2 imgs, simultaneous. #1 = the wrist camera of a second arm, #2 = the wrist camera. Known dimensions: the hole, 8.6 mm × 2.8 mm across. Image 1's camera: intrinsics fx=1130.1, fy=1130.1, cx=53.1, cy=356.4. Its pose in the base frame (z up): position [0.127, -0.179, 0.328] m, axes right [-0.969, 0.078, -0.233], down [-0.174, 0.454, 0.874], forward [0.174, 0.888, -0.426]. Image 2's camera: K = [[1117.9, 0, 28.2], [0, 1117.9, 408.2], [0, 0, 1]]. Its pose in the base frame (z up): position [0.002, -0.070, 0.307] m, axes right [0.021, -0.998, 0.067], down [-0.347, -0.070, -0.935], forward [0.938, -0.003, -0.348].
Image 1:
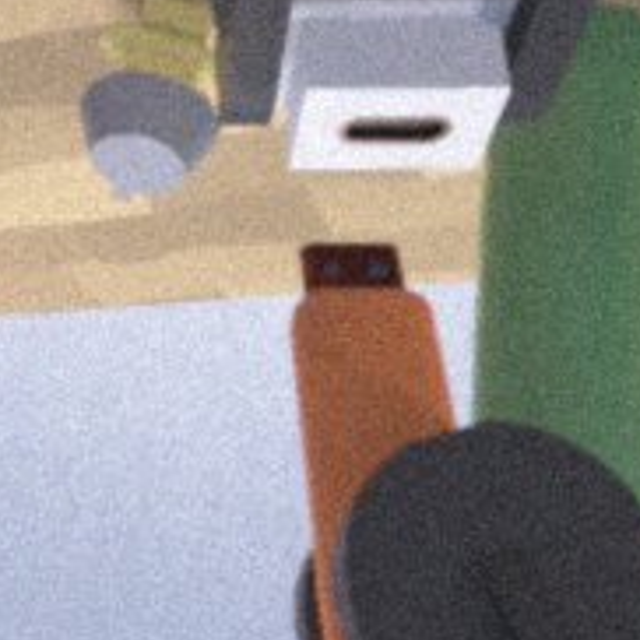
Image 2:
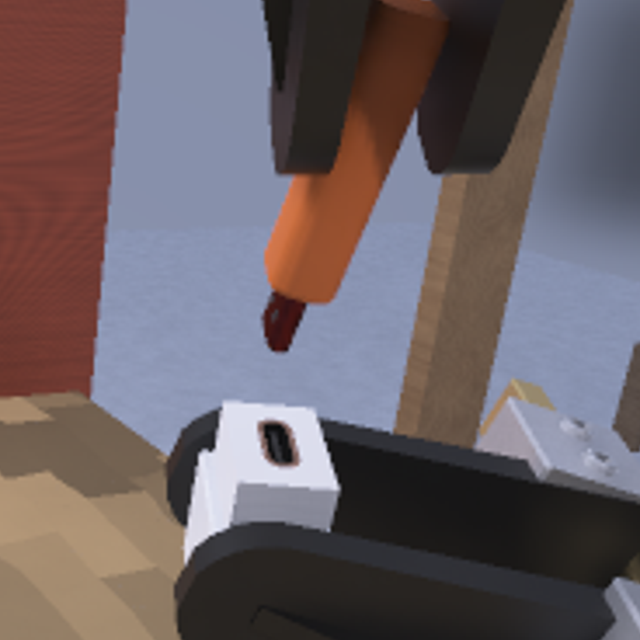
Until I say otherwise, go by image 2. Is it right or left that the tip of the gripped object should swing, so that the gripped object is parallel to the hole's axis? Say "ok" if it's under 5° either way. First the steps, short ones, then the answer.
Tip at (274, 335)
30 mm back along its center line: (381, 71)
If it were straight, that would be at (328, 62)
The difference has a component of 53.8 px right
At about 10.62 px/mm, that's 53.8 / 10.62 = 5.1 mm
Its tail end leans asin(5.1 / 30) = 10° that way, so its tip points left
Answer: right

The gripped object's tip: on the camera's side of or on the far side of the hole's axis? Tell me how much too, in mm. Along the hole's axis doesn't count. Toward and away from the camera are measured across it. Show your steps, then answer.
Image 2: tip at (274, 335), hole at (278, 443)
Image 1: tip at (348, 250), hole at (394, 130)
Let g be the gap along the axis, d the offset away from image 2's camera, and s the offset to the right in image 2
s ≈ -2.8 mm
In image 2 it looks 11.5 mm out along the axis: 0.85 g + 0.53 d + 0.01 s = 11.5
In image 1 it looks -4.9 mm across the axis (right is positive): -0.87 d + 0.49 s = -4.9
Solving: g = 11.0 mm, d = 4.1 mm
Answer: far side, 4.1 mm

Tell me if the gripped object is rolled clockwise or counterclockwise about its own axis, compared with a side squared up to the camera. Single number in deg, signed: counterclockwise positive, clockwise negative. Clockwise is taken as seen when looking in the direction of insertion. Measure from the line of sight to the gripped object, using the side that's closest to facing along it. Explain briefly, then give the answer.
Across its tip, its midline runs from (263, 333) to (284, 338)
Square to the camera, that would run from (263, 331) to (284, 339)
So it's rolled about 15° counterclockwise
Answer: 15

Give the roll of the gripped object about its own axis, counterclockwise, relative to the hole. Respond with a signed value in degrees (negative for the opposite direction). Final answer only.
-2
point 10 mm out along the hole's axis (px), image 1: (406, 226)
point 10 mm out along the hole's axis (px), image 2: (294, 366)
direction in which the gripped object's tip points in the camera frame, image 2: [-0.23, 0.82, 0.53]
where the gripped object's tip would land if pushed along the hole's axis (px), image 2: (257, 420)
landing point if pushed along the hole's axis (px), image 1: (338, 143)
